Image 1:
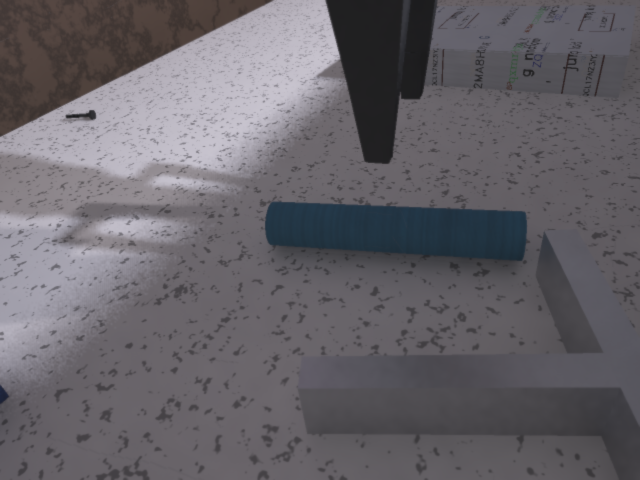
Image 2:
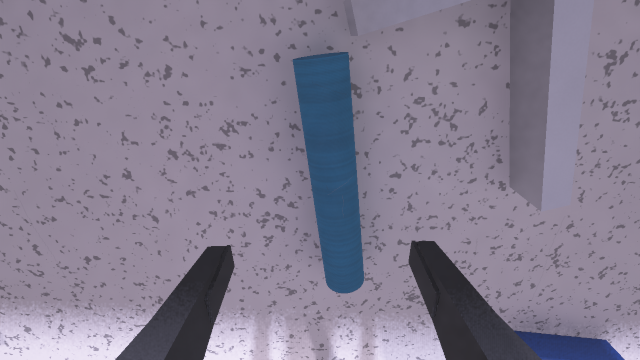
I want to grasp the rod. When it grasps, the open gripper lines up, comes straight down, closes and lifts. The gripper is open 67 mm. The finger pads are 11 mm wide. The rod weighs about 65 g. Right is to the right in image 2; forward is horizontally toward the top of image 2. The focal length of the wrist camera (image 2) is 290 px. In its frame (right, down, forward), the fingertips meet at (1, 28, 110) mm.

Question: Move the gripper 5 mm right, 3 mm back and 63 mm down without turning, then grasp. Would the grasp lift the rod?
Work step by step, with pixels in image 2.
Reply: Open fingertips: (269, 185) and (385, 182)
Their height above the table: 8 mm
Way in: clear.
The fingers overlap it by 18 mm from their tips.
Width at the pads: 26 mm
Once gripped, the pads press on it about 5° from head-on.
Weight: about 65 g
Center of mass: (334, 187), 0 mm horizontally from the middle of where it's gripped
The pads can hold that.
Answer: Yes
